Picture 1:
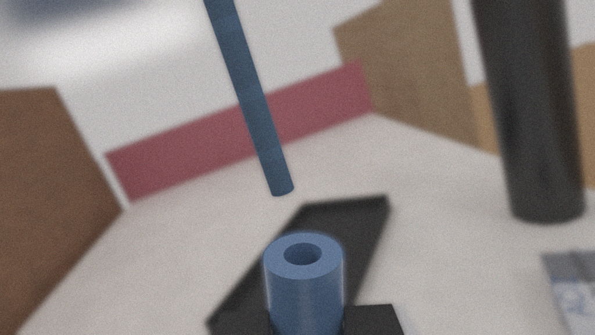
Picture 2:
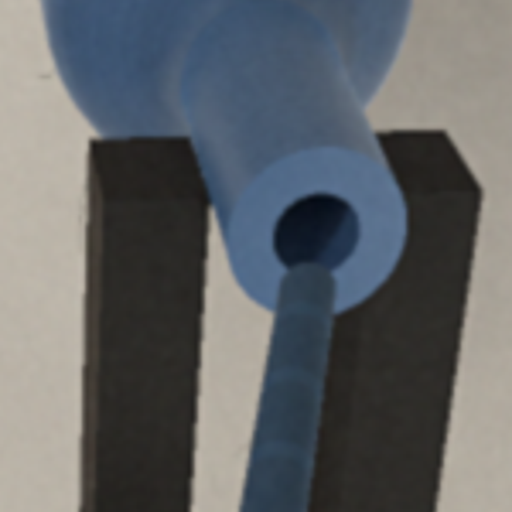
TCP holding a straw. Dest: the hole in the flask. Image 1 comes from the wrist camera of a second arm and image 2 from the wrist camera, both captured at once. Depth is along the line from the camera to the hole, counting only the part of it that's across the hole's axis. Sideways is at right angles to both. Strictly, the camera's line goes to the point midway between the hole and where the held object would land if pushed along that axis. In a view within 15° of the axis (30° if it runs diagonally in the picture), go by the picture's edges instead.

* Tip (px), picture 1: [282, 191]
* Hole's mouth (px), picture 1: [302, 253]
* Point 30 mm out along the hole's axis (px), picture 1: [290, 72]
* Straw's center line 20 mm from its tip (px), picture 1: [241, 69]
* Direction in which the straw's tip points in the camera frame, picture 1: [0.28, 0.90, 0.34]
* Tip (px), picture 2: [307, 289]
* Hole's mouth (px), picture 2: [316, 235]
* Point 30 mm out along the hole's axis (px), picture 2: [390, 438]
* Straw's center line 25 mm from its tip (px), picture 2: [279, 468]
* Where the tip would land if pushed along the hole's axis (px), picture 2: [284, 220]
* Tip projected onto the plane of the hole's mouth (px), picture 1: [287, 250]
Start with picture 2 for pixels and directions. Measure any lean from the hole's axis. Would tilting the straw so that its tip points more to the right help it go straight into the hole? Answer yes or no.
no
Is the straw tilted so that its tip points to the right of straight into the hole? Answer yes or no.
yes
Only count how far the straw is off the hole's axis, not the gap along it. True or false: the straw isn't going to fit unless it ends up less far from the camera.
False
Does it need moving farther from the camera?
Yes.
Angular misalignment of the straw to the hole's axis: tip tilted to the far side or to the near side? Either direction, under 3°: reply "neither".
Far side
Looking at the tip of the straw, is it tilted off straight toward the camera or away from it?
Away
